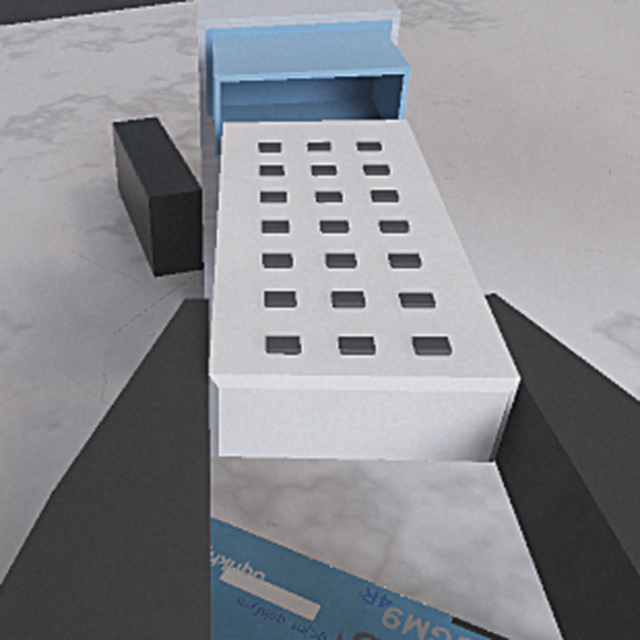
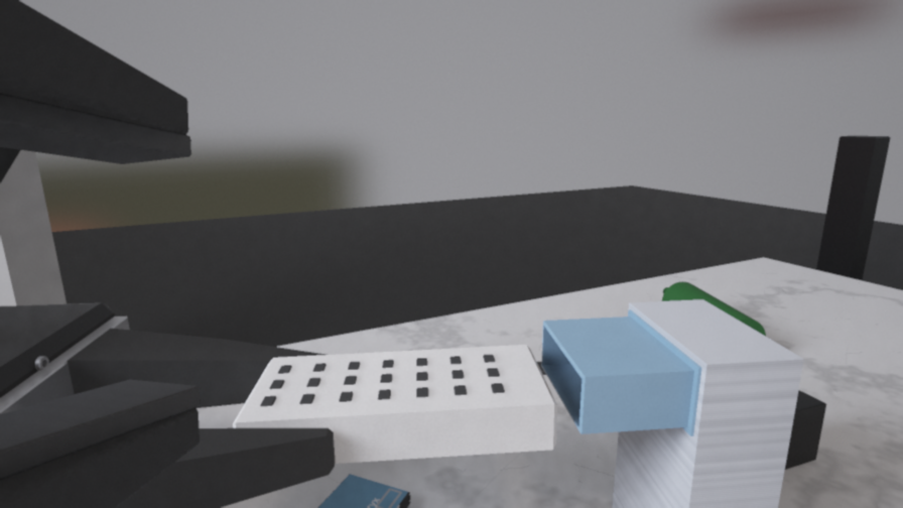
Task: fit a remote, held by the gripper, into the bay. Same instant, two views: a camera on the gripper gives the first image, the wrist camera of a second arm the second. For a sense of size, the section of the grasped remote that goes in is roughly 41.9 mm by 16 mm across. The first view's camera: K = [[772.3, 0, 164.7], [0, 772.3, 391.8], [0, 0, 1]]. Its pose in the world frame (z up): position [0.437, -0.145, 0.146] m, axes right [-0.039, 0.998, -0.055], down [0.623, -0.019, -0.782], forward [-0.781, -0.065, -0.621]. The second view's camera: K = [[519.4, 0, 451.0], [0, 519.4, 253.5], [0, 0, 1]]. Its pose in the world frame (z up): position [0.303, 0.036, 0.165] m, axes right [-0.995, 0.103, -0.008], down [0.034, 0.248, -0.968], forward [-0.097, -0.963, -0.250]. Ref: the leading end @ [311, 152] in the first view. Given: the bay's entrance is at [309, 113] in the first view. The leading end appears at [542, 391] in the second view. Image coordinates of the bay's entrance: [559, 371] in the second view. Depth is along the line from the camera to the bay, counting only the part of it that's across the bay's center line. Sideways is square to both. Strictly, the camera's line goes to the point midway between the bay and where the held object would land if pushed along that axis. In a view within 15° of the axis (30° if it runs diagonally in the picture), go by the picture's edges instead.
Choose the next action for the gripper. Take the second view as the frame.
Swing the remote's back end 2.4° toward the viewer, pivoting on its leading end. Shift the remote 6.5 mm toward the top of the picture and 3.2 mm toward the viewer. Then push it straight in.
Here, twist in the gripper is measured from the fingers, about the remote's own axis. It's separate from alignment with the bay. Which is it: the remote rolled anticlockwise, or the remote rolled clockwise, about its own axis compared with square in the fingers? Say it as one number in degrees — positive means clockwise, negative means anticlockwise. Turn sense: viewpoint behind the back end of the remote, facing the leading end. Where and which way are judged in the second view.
0.0
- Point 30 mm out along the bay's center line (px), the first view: [323, 163]
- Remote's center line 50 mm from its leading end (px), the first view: [328, 258]
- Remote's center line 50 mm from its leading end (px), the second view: [396, 399]
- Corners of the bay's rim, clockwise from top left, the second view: [543, 325], [582, 378], [579, 428], [542, 365]
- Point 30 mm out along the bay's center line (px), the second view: [472, 376]
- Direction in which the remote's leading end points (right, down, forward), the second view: [1.00, -0.04, 0.05]
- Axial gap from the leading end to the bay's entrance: 5.9 mm
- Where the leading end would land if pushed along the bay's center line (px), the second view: [558, 390]
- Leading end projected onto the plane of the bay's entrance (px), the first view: [308, 143]
